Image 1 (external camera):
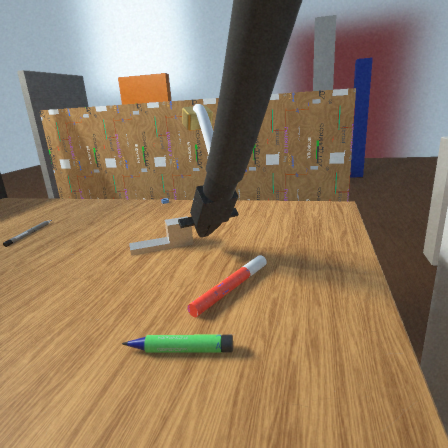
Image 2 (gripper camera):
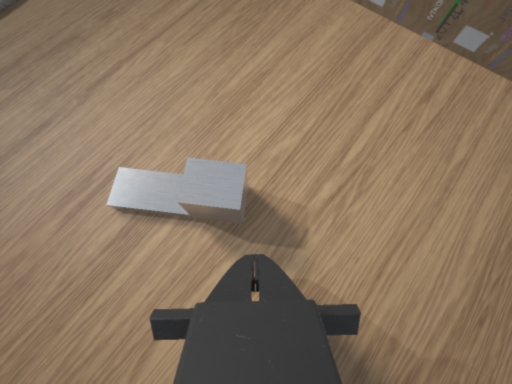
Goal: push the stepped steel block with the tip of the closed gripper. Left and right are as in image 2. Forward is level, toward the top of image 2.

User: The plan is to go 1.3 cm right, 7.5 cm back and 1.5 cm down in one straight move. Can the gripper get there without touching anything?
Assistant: Yes
